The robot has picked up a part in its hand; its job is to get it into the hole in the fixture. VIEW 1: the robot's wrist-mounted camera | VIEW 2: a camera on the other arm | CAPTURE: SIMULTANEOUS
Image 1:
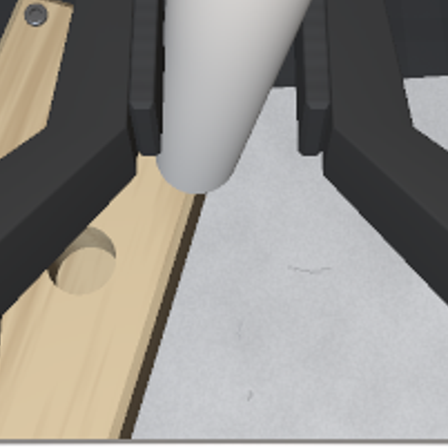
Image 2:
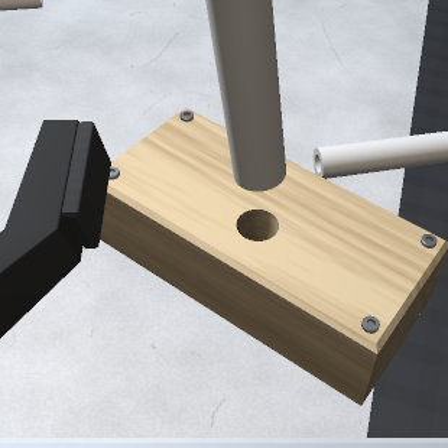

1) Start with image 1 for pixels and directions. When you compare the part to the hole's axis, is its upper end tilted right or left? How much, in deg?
right, 3°
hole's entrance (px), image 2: (257, 224)
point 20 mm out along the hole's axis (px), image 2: (260, 177)
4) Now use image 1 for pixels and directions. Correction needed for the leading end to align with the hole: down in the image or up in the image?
down
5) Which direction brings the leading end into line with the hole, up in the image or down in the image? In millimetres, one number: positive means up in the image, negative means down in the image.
-6.1
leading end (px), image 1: (196, 152)
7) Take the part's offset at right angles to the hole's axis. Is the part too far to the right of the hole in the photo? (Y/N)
Y
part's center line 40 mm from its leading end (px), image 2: (242, 26)
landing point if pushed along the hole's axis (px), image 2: (252, 283)
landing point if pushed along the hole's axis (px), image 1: (195, 228)
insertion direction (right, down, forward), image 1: [-0.03, 0.43, 0.90]
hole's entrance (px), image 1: (81, 259)
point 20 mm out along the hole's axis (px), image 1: (69, 231)
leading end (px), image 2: (259, 172)
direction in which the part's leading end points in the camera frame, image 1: [-0.08, 0.31, 0.95]
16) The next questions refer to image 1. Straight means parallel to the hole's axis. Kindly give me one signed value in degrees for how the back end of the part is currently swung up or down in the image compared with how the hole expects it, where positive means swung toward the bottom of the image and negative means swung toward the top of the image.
+7°
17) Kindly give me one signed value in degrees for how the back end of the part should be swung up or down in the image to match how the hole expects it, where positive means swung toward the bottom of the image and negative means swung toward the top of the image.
-7°
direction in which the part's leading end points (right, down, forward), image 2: [0.06, 0.71, 0.70]
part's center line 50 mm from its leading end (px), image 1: (222, 51)
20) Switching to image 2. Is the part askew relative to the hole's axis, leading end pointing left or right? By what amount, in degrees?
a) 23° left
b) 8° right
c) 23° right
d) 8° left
b
